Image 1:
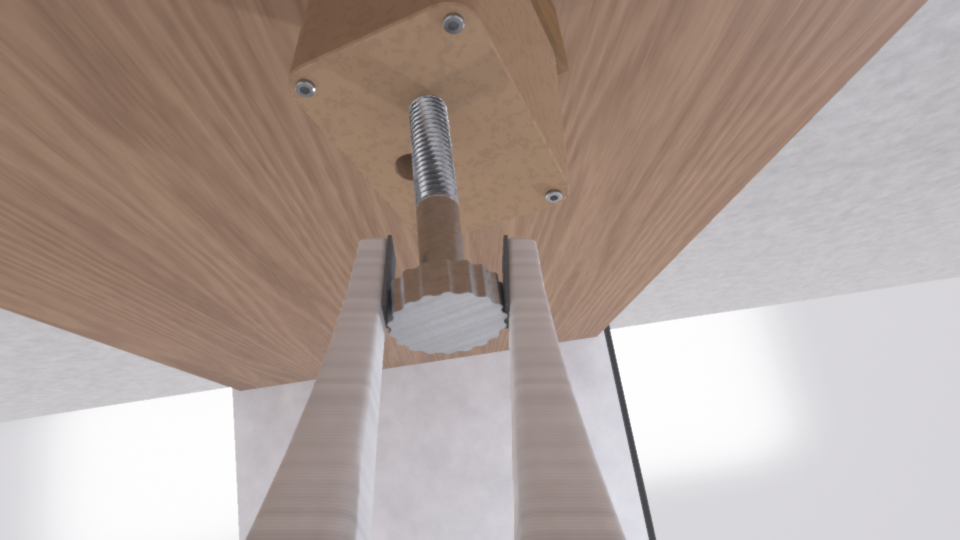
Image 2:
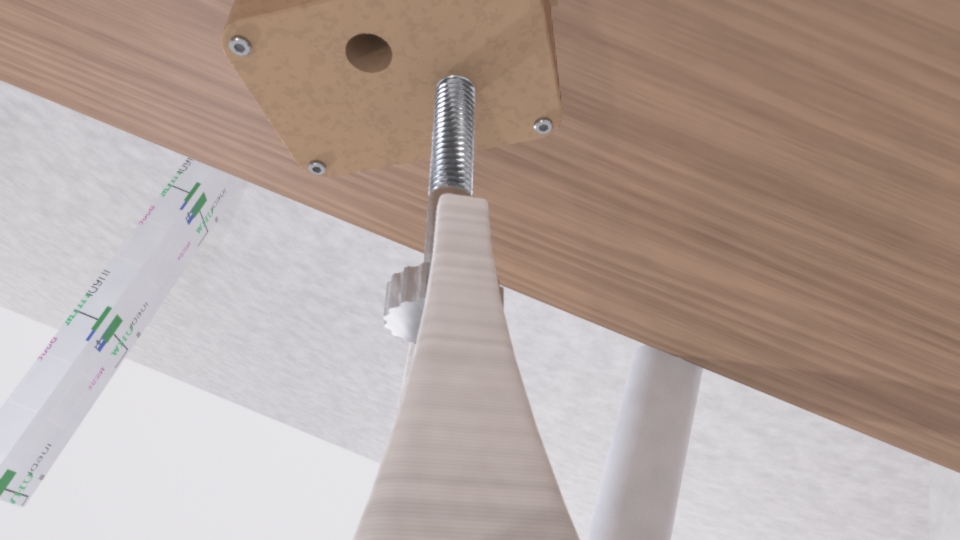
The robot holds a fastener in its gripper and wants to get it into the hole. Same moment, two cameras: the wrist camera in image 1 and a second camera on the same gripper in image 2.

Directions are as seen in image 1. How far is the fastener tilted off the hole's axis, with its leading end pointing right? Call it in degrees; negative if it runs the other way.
-5.9

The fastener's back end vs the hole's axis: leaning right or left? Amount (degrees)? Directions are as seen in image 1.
right, 5.9 deg

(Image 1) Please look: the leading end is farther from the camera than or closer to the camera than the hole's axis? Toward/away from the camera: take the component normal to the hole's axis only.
closer

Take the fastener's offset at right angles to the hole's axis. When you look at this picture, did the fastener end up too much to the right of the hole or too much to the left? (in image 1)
right

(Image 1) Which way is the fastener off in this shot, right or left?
It's off to the right.
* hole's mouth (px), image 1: [413, 167]
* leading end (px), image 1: [428, 109]
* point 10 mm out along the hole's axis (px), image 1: [411, 193]
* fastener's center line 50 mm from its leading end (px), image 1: [442, 267]
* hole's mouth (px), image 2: [368, 53]
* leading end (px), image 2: [455, 88]
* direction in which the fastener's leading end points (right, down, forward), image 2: [0.02, -0.87, 0.49]
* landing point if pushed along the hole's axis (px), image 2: [455, 86]
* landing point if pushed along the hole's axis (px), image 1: [428, 107]
